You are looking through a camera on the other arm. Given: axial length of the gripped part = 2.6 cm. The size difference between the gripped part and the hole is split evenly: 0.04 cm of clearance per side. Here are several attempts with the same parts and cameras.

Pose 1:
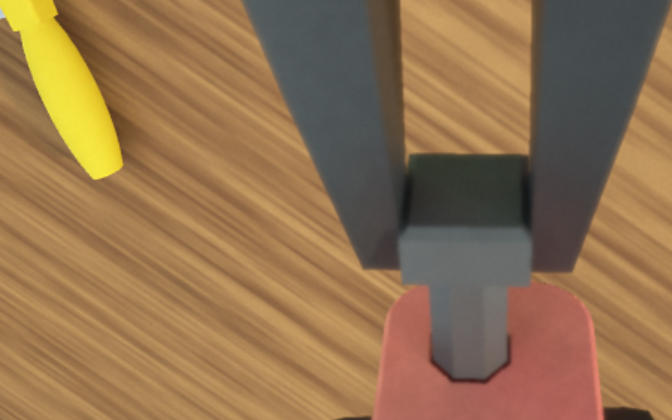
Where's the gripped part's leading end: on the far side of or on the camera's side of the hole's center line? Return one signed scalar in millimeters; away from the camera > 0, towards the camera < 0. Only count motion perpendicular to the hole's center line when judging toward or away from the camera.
0.0
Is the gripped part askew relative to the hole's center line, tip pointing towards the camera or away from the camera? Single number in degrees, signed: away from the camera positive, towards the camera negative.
0
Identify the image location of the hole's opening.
(470, 348)
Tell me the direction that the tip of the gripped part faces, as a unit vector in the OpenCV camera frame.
[0.03, 0.82, 0.57]
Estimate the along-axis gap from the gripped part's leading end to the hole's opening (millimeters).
0.1 mm

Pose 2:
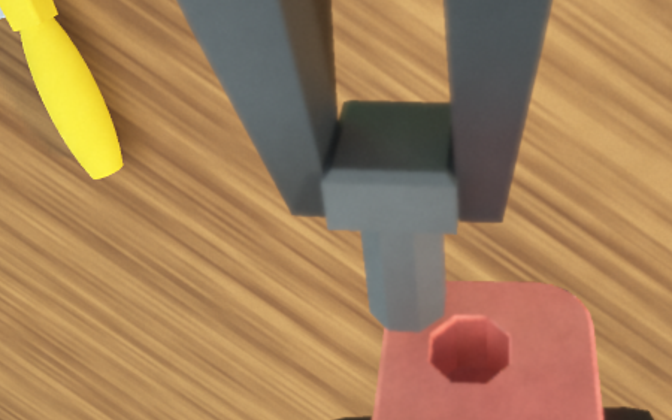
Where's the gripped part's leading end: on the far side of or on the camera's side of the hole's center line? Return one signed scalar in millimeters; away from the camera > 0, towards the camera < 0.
2.7
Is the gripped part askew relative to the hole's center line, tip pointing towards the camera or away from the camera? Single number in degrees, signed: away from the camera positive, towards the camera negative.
0
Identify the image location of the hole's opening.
(470, 348)
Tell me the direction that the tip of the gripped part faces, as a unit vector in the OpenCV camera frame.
[0.03, 0.82, 0.57]
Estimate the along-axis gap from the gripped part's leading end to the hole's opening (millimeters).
6.0 mm

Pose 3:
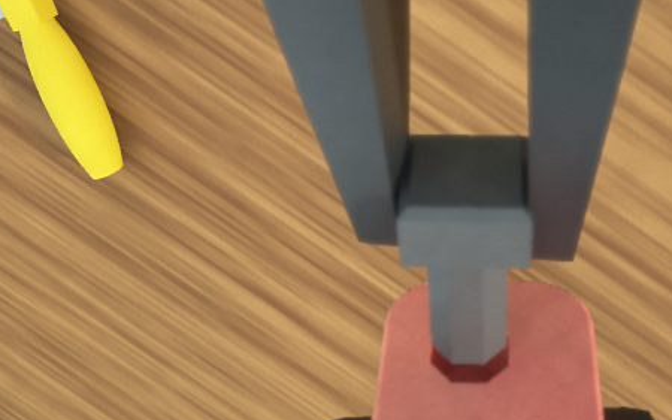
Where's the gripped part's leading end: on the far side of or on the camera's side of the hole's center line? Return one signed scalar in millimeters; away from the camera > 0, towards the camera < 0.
0.0
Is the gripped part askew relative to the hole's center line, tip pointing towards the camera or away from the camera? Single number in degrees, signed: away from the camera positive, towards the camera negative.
0
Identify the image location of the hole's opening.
(470, 348)
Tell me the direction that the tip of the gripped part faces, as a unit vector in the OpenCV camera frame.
[0.03, 0.82, 0.57]
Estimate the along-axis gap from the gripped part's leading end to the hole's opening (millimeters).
2.9 mm

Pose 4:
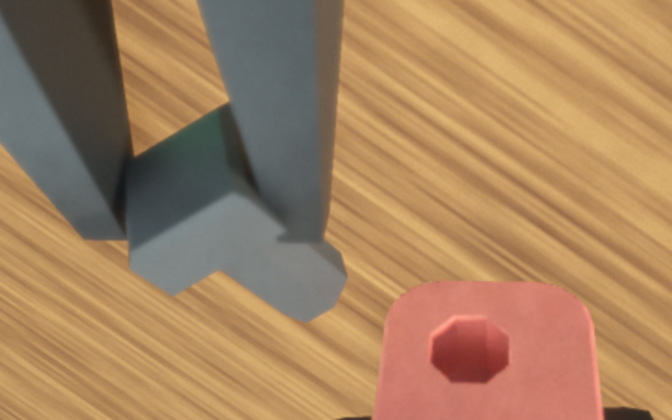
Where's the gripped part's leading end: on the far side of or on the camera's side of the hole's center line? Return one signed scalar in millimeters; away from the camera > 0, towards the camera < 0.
3.8
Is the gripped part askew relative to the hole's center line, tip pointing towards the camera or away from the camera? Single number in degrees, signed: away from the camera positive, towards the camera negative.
13
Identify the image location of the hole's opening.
(470, 348)
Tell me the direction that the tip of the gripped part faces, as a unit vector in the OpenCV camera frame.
[0.42, 0.57, 0.71]
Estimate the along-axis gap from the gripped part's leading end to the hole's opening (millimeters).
10.4 mm

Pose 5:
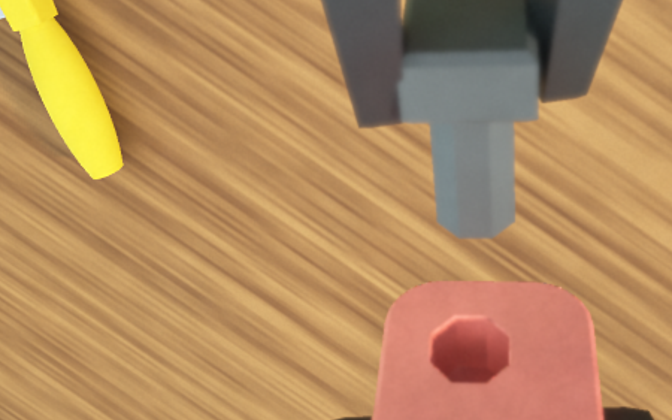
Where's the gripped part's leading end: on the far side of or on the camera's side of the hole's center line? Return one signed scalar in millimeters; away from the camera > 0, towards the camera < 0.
5.2
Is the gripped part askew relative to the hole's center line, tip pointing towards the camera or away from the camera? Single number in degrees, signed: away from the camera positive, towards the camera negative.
0
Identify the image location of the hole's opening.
(470, 348)
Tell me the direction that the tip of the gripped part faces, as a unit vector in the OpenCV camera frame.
[0.05, 0.82, 0.57]
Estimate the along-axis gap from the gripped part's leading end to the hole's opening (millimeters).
18.2 mm

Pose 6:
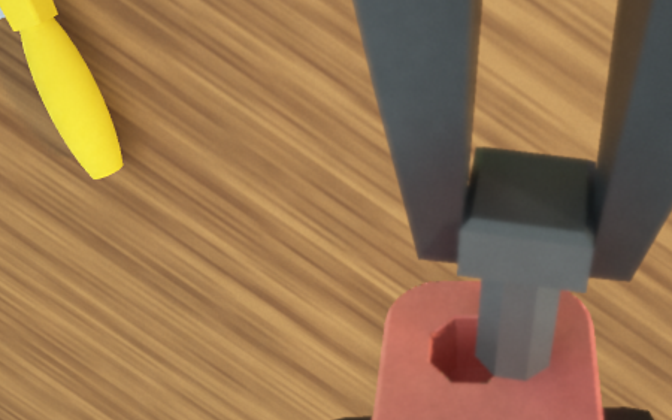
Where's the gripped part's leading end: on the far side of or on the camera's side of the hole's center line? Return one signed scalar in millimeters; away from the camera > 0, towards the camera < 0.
-0.3
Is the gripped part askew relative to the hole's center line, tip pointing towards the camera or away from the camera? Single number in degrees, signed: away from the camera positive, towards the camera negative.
-1
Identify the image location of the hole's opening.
(470, 348)
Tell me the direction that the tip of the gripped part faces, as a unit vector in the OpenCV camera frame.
[-0.03, 0.83, 0.56]
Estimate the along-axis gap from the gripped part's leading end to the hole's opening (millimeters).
0.5 mm

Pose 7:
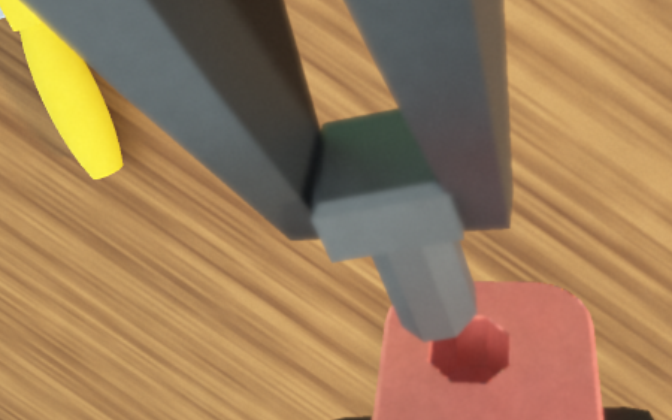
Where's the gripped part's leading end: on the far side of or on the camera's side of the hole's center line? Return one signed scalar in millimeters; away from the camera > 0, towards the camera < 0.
-0.8
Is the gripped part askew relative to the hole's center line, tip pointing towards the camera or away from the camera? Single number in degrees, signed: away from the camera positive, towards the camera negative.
4
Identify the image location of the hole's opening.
(470, 348)
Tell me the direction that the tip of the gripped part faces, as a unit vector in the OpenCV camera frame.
[0.23, 0.76, 0.61]
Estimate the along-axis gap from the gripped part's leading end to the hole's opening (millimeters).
8.6 mm

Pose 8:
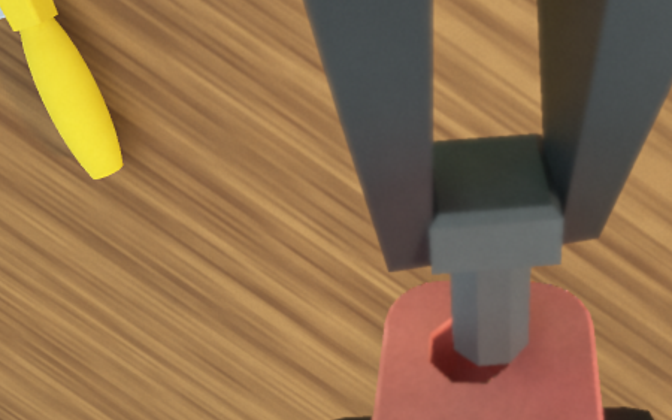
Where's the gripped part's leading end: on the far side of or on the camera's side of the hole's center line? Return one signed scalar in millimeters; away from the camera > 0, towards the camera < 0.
0.4
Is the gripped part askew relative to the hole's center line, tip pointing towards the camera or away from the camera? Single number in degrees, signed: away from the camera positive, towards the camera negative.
0
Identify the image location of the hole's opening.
(470, 348)
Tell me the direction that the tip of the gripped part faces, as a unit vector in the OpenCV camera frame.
[0.03, 0.82, 0.57]
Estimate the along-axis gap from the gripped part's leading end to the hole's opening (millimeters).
2.2 mm
